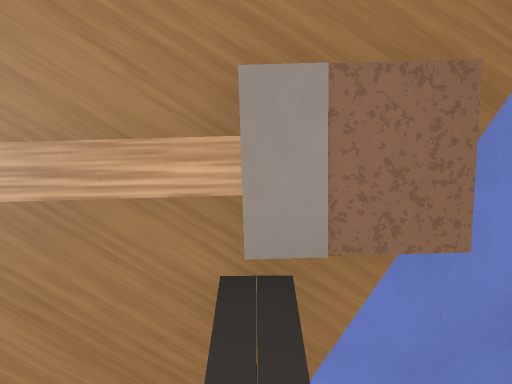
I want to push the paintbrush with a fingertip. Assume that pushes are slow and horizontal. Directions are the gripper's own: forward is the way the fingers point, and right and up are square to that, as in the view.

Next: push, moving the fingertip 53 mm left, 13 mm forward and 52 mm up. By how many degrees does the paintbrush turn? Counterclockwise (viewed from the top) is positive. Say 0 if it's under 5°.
-19

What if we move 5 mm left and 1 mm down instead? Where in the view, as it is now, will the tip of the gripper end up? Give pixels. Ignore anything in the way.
(241, 302)
